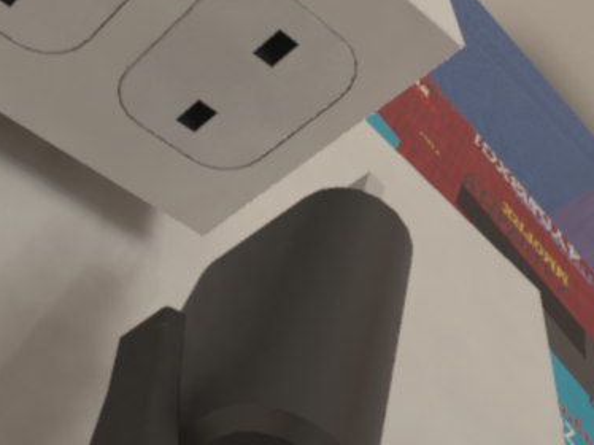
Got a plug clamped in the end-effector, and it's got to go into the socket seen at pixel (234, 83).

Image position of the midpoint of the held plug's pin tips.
(320, 216)
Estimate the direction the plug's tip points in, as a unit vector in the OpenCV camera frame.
[0.31, -0.37, 0.88]
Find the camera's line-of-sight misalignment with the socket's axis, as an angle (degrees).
38°
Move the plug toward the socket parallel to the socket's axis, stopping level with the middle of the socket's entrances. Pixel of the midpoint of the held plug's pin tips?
(317, 163)
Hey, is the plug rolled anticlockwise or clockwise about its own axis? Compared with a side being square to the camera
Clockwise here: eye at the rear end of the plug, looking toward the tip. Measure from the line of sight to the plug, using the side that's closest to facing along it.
clockwise
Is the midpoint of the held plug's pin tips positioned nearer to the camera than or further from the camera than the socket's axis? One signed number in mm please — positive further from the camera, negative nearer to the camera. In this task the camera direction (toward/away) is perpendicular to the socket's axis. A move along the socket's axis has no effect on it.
20.0
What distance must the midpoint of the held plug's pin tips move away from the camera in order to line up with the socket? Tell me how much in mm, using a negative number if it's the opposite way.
-20.0
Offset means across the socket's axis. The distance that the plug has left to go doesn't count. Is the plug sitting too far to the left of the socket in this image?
No
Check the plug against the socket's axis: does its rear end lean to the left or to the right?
left
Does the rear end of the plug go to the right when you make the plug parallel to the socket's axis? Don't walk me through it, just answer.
yes
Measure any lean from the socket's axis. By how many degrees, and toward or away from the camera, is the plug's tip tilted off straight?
15 degrees, away from the camera.
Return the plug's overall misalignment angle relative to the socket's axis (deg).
21°
